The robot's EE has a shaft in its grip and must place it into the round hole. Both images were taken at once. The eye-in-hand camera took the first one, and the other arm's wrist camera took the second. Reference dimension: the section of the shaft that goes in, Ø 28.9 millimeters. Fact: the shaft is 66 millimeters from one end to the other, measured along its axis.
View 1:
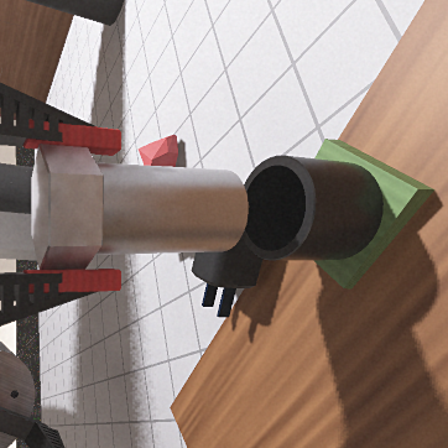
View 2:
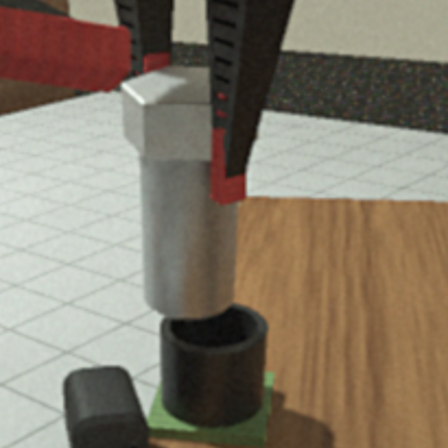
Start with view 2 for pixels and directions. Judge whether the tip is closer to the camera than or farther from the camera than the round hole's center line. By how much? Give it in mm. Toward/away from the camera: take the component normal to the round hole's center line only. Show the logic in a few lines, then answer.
View 2: tip at (188, 300), round hole at (213, 325)
View 1: tip at (225, 211), round hole at (271, 208)
Let g be the gap along the axis, d the offset away from view 2's camera, and s the offset to the right in view 2
s ≈ -7.9 mm
In view 2 it looks 7.8 mm out along the axis: 0.87 g + 0.49 d + 0.01 s = 7.8
In view 1 it looks 1.7 mm across the axis (down is positive): -0.94 d + 0.35 s = 1.7
Solving: g = 11.7 mm, d = -4.8 mm
So: closer, 4.8 mm
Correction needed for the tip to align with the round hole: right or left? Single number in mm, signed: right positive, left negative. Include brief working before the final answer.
Tip at (188, 300), round hole at (213, 325)
Gap along the axis ≈ 11.7 mm
Pushed straight in, it lands at (188, 332)
Its miss has a component of 24.4 px left
Scale that way ≈ 3.07 px/mm
Offset = 24.4 / 3.07 = 7.9 mm
So: +7.9
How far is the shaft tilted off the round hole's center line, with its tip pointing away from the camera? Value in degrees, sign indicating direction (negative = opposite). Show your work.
If it were straight, the shaft would be seen about 63° from end-on
It's seen about 61° from end-on
Its rear end leans 63 - 61 = 2° closer to the camera, so its tip points farther from the camera
So: +2
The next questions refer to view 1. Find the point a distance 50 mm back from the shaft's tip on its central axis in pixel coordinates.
(91, 209)
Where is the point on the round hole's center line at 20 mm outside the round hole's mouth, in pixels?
(221, 206)
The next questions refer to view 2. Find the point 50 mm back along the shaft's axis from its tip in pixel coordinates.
(189, 144)
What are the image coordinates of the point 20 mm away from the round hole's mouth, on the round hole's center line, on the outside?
(214, 269)
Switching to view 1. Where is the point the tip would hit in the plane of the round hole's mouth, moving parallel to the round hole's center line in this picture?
(252, 212)
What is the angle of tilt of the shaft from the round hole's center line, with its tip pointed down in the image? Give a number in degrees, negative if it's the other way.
-1
